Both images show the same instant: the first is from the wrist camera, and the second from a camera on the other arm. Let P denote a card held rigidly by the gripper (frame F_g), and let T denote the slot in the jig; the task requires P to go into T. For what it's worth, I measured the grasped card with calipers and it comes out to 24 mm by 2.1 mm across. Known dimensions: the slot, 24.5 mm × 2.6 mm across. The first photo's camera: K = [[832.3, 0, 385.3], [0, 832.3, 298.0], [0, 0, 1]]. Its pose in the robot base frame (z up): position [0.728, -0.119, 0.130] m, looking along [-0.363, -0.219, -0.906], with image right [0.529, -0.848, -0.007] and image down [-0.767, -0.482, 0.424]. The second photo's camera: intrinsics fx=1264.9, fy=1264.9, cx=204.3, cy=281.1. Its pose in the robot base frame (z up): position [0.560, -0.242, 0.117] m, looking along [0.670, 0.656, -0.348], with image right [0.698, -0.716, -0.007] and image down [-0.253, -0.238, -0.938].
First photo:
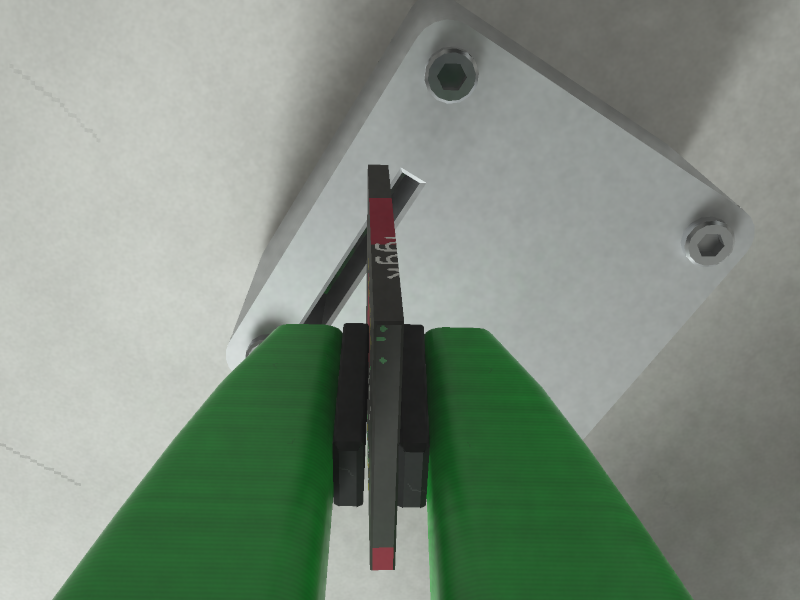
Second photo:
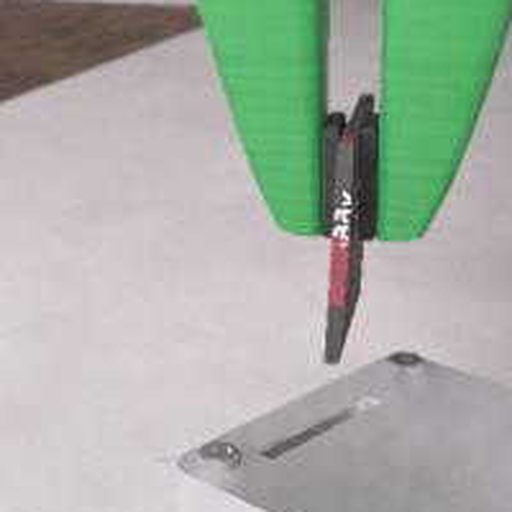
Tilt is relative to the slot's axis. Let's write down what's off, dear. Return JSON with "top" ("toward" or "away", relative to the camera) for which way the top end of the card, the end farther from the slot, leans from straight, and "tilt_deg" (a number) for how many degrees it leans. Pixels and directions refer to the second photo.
{"top": "toward", "tilt_deg": 4}
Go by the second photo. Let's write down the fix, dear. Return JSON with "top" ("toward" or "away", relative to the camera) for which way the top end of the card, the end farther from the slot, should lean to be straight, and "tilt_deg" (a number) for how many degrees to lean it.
{"top": "away", "tilt_deg": 4}
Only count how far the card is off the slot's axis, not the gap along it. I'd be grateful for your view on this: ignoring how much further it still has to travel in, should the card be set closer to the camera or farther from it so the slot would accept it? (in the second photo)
closer
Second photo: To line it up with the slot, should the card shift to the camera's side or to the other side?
the camera's side
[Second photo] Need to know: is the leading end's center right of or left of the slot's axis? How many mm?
right, 2.9 mm
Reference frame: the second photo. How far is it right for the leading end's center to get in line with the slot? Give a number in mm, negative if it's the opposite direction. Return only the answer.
-2.9
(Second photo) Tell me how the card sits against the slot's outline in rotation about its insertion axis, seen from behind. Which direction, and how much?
Counterclockwise, 31 degrees
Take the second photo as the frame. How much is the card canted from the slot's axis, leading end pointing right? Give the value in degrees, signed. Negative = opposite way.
-2
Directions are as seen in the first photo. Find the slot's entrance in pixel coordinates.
(359, 257)
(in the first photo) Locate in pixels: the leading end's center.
(376, 268)
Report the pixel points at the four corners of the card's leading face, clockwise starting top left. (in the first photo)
(367, 163), (388, 164), (383, 360), (365, 360)
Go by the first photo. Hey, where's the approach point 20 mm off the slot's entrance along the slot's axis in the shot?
(352, 330)
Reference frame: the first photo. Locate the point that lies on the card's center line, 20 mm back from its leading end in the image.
(381, 370)
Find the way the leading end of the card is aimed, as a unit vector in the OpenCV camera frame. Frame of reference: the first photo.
[-0.03, -0.48, 0.87]
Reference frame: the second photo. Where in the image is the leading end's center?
(342, 327)
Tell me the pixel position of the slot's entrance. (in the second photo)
(320, 425)
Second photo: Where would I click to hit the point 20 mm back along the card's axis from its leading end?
(351, 199)
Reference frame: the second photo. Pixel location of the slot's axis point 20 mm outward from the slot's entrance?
(323, 298)
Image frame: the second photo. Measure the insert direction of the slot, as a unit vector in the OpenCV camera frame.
[0.01, 0.94, 0.35]
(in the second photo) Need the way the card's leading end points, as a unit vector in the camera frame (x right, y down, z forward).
[-0.02, 0.91, 0.42]
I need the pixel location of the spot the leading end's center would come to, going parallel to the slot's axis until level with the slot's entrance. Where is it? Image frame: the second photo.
(340, 413)
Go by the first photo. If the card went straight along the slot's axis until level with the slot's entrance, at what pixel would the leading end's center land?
(378, 224)
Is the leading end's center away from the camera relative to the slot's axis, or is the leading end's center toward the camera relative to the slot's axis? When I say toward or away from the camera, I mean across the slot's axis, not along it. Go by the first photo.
toward
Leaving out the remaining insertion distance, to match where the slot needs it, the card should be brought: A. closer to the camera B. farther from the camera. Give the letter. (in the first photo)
B
